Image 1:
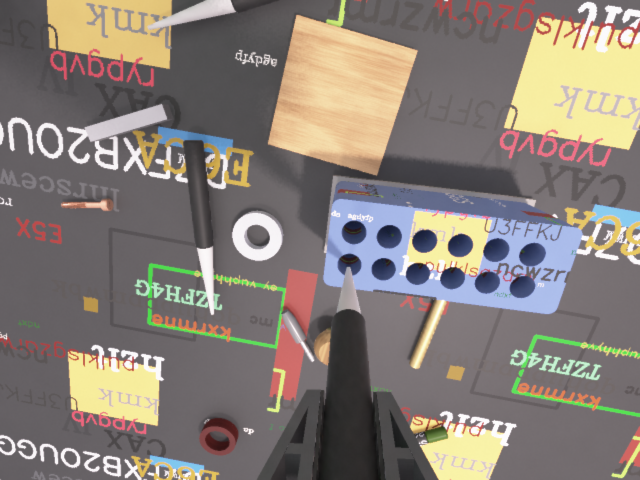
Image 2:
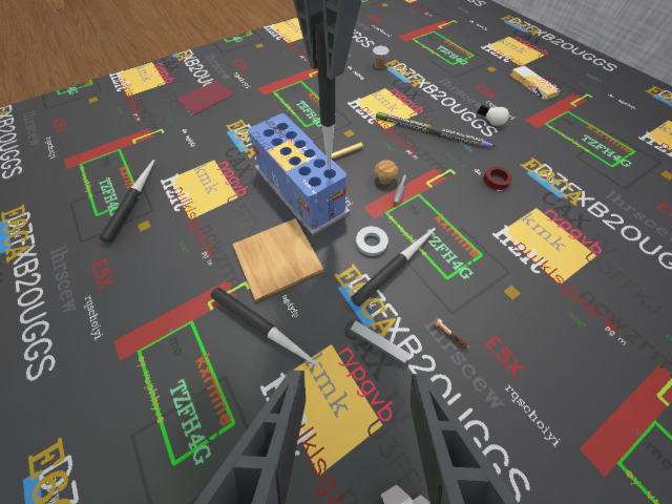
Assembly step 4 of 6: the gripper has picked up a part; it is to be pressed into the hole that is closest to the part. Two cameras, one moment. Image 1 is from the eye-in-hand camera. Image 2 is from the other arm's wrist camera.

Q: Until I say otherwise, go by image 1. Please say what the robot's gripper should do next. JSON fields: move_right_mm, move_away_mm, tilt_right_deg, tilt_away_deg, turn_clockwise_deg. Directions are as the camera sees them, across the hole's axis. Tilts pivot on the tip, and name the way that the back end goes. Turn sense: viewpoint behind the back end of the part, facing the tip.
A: {"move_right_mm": 0.4, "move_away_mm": 0.7, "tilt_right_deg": 0, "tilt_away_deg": 0, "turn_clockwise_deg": 0}
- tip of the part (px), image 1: (348, 268)
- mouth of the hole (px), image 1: (349, 265)
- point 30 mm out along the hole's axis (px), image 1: (349, 293)
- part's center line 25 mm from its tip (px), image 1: (348, 293)
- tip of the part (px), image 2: (329, 169)
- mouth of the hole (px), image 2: (329, 173)
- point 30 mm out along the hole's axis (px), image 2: (329, 146)
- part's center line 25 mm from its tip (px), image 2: (328, 146)
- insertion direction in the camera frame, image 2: [0.01, 0.51, 0.86]
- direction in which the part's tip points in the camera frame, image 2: [0.01, 0.51, 0.86]
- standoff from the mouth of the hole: 6.1 mm
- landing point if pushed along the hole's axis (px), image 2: (329, 174)
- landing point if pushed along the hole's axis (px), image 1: (348, 263)
